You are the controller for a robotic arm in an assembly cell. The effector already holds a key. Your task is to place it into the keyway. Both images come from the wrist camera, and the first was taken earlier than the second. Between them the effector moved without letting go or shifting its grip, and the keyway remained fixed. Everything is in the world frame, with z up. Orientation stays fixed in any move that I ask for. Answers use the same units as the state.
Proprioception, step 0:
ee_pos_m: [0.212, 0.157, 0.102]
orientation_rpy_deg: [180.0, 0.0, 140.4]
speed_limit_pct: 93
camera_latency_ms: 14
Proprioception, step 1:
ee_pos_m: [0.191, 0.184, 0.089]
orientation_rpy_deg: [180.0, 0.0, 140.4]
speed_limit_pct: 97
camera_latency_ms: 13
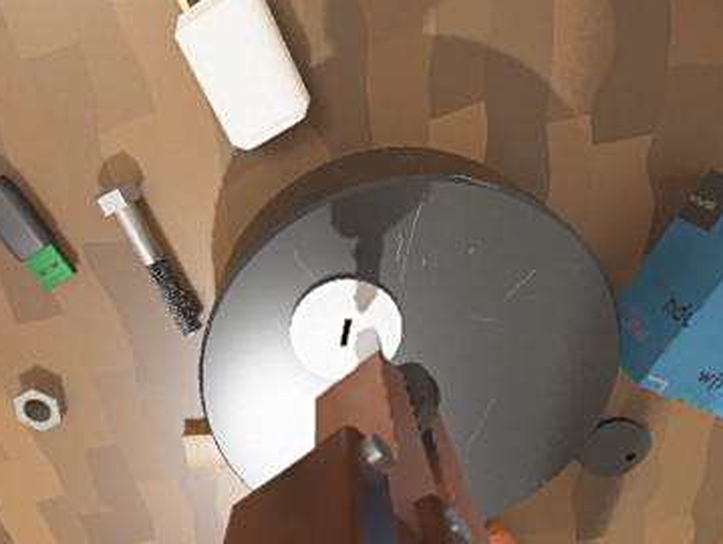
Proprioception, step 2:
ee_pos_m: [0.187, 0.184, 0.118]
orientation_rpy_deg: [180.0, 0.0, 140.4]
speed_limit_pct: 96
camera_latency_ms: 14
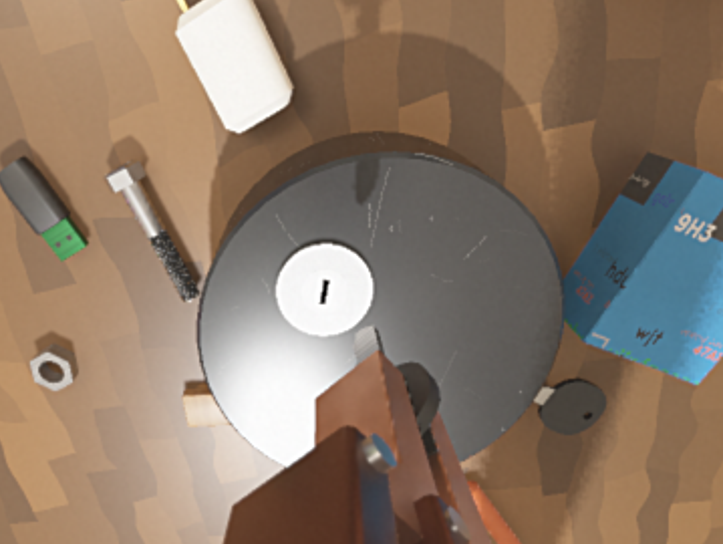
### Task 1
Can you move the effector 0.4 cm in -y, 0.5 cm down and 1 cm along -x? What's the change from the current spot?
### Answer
[-0.010, -0.004, -0.005]

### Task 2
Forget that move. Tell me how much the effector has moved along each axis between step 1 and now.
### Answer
[-0.004, 0.000, 0.029]
